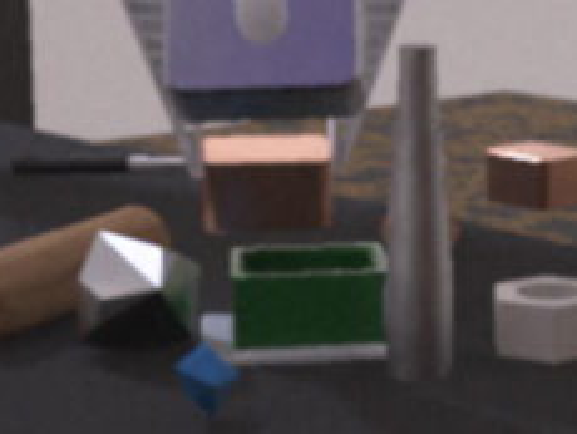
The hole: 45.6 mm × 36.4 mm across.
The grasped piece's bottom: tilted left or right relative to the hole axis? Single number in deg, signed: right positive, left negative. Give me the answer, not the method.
0

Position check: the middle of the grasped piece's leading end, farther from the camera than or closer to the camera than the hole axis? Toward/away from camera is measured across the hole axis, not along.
farther

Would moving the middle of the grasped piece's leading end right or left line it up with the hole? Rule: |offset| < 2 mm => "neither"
right

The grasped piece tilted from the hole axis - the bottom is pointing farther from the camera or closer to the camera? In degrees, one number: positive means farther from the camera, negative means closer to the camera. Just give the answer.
5

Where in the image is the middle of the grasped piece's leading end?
(268, 217)

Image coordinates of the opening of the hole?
(309, 259)

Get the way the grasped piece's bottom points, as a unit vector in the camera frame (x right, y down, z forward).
[-0.05, 0.97, 0.24]

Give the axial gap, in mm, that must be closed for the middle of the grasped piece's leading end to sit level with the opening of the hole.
12.4 mm

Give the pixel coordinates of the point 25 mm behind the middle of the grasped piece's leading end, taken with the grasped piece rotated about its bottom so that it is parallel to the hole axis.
(266, 150)

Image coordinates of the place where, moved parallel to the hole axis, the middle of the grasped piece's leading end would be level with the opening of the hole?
(268, 250)
